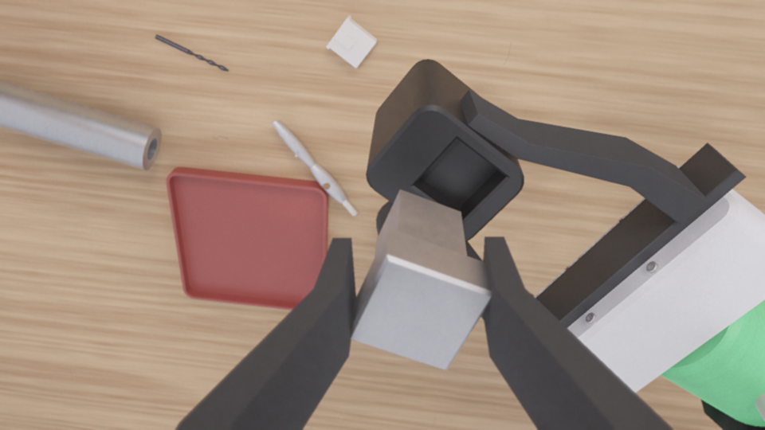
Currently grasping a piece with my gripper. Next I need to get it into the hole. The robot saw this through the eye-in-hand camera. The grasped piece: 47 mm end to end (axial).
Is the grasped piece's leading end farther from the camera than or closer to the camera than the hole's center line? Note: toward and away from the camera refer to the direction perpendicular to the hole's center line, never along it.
farther
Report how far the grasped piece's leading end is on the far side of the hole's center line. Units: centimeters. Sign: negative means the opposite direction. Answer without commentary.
+0.19
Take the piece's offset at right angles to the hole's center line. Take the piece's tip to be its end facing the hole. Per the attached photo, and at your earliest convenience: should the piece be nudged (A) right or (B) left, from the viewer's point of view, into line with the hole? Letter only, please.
A
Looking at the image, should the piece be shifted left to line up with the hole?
No
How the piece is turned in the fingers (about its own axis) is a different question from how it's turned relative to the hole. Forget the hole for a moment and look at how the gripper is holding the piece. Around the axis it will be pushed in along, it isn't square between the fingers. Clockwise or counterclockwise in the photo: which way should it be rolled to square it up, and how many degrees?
counterclockwise, 24 degrees
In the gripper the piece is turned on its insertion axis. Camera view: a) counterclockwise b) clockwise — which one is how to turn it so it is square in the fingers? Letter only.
a
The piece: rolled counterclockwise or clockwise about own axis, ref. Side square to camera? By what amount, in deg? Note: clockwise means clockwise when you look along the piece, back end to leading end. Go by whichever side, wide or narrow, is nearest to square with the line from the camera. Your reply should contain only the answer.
clockwise, 24 deg
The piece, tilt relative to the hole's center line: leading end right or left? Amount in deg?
0 deg
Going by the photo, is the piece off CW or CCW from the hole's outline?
It's off 16° CCW.
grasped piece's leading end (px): (417, 226)
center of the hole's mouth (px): (459, 182)
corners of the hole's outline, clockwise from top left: (456, 139), (506, 177), (462, 221), (413, 186)
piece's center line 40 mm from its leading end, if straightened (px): (418, 302)
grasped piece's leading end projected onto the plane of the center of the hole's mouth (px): (417, 190)
